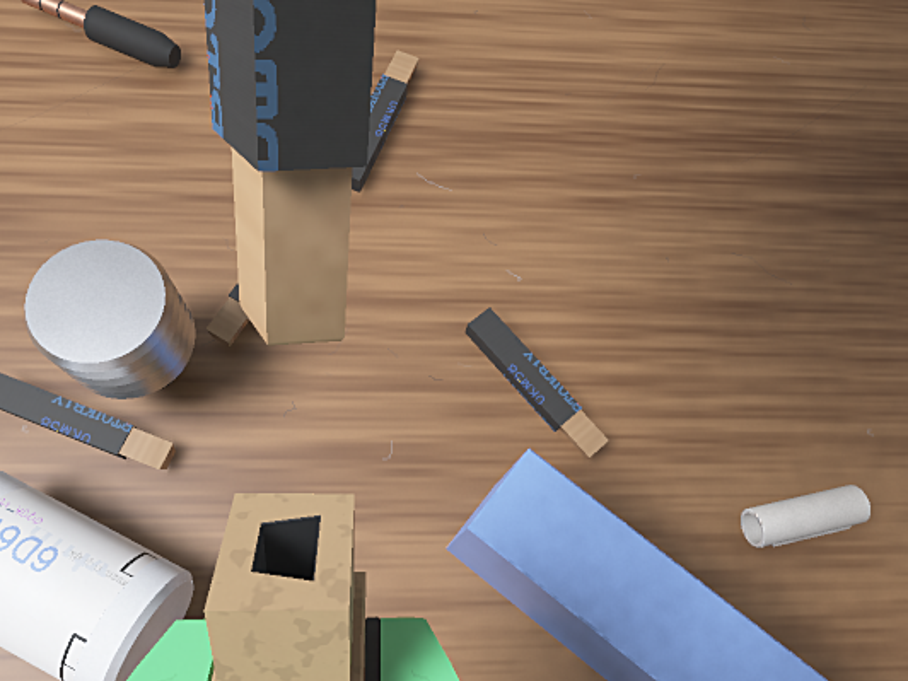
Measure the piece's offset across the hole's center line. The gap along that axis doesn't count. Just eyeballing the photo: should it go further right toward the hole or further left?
It should go further left.
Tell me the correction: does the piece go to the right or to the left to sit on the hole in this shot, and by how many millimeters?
To the left, 2 millimeters
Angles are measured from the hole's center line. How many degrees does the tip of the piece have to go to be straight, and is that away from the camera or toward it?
2°, toward the camera
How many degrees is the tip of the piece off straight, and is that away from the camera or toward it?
2°, away from the camera
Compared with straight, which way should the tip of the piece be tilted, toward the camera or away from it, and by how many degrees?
Toward the camera, 2°
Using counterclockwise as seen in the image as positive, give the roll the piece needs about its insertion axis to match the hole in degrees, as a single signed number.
-27
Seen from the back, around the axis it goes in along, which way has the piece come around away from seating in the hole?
Counterclockwise
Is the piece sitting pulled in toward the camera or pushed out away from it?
Pulled in toward the camera, 5 mm.
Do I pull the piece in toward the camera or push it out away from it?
Push it out away from the camera, 5 mm.
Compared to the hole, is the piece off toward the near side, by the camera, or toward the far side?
Toward the near side, 5 mm.
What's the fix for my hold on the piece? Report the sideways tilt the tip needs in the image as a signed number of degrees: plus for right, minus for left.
3°
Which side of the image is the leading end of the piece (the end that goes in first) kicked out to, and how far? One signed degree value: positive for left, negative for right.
3°
